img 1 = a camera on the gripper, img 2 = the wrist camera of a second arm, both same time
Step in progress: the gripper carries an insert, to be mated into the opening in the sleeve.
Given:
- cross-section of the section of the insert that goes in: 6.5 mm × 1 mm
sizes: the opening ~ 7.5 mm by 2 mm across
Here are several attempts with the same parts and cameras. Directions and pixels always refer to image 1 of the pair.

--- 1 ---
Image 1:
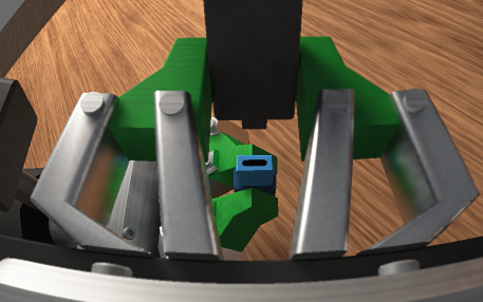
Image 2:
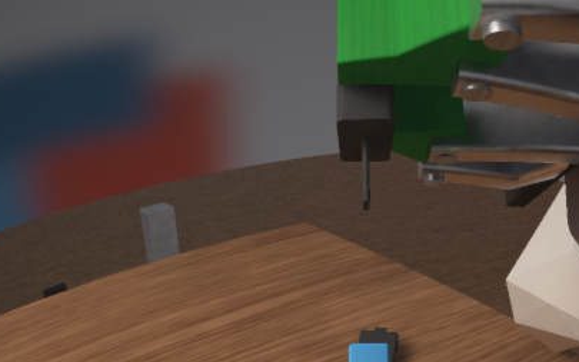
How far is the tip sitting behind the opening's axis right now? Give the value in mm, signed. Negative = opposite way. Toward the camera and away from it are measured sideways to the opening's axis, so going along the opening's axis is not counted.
0.0
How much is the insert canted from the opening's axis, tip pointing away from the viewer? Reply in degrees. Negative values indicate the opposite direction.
0
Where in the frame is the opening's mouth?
(254, 162)
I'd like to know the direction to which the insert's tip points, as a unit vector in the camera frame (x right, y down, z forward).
[0.01, 0.66, 0.75]

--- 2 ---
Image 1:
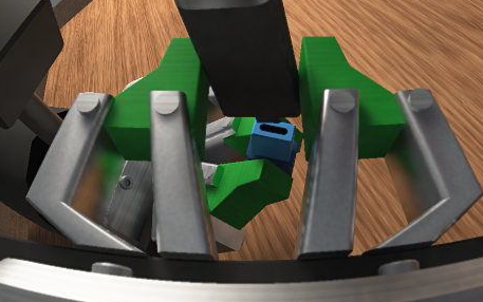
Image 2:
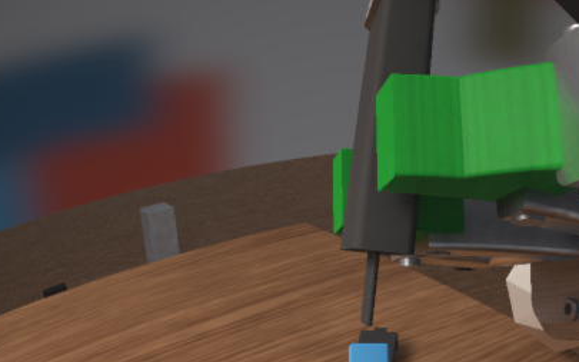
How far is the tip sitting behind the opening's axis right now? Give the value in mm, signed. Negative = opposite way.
0.6
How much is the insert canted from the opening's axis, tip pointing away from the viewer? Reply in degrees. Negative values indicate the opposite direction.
5
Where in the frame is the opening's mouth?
(273, 129)
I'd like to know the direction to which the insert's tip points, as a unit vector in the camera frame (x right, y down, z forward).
[0.18, 0.59, 0.78]
